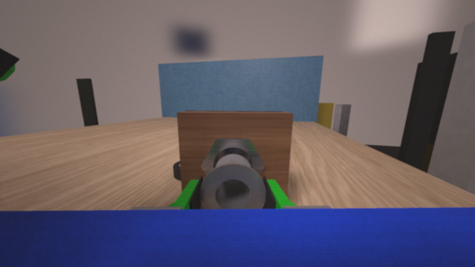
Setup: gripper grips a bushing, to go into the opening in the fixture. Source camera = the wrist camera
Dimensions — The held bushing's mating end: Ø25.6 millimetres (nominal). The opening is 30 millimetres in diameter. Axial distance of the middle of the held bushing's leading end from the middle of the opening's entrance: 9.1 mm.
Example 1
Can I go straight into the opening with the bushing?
Yes. It's lined up and straight, so guide it straight in.
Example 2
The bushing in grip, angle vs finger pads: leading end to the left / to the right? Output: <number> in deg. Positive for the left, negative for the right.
0.0
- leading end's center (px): (233,171)
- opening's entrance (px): (233,166)
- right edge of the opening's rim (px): (252,166)
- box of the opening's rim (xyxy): [213, 147, 252, 184]
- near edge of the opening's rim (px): (233,147)
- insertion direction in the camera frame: [-0.03, -0.19, 0.98]
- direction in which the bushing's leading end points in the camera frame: [-0.03, -0.19, 0.98]
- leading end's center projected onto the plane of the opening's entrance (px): (233,166)
